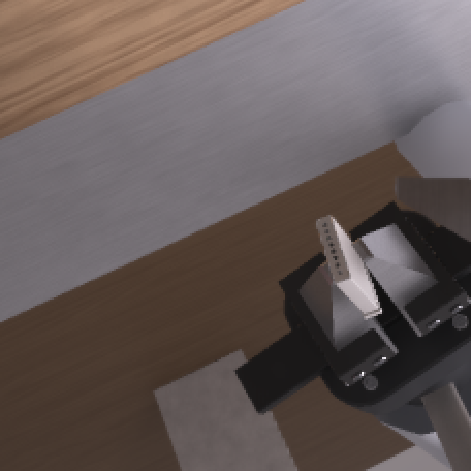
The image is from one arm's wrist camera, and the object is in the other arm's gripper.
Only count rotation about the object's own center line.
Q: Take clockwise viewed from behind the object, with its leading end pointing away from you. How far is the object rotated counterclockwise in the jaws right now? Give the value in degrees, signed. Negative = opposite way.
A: 15
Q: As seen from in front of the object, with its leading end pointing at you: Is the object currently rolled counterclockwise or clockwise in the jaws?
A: clockwise
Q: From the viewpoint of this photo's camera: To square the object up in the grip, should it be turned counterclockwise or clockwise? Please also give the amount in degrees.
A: 15° counterclockwise
